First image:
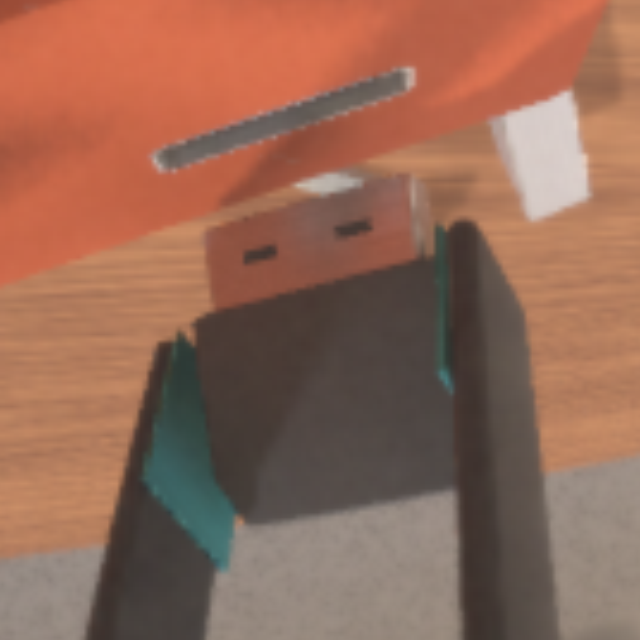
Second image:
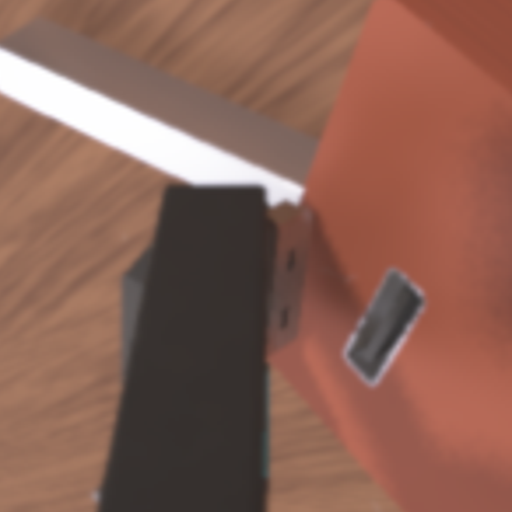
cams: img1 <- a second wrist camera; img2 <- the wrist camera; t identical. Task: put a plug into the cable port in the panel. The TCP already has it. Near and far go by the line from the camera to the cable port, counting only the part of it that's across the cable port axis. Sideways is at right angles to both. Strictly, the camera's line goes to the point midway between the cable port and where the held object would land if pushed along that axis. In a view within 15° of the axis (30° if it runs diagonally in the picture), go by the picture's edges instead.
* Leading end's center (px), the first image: x=311, y=207
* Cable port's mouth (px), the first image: x=284, y=119
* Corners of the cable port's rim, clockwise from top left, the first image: x=152, y=152, x=409, y=65, x=408, y=90, x=165, y=172
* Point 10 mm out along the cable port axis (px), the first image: x=314, y=208
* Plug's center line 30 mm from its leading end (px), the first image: x=352, y=463
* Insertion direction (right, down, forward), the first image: [-0.33, -0.92, 0.19]
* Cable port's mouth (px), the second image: x=382, y=330
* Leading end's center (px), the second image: x=291, y=271
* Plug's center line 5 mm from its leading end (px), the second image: x=272, y=281
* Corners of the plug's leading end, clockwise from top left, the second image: x=283, y=196, x=314, y=211, x=298, y=341, x=270, y=325
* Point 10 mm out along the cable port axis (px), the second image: x=341, y=357
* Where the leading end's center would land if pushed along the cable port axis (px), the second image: x=312, y=258
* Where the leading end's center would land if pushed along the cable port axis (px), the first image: x=297, y=166
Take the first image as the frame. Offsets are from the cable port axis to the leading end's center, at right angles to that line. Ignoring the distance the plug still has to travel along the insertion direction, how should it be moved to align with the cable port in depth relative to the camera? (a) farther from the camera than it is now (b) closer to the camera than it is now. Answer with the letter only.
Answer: b
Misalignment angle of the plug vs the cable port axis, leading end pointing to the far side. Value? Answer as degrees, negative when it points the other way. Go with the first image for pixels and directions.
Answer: 3
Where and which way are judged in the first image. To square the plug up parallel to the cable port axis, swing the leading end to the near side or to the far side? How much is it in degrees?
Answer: Near side, 3 degrees
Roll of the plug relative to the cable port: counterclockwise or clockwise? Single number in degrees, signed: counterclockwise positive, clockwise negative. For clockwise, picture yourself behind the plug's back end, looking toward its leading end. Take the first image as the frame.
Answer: 20
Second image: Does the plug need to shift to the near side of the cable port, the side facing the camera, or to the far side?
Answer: near
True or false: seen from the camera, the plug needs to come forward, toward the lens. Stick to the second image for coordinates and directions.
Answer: True
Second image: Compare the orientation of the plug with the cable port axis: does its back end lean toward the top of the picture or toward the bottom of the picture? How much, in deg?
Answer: 0 degrees
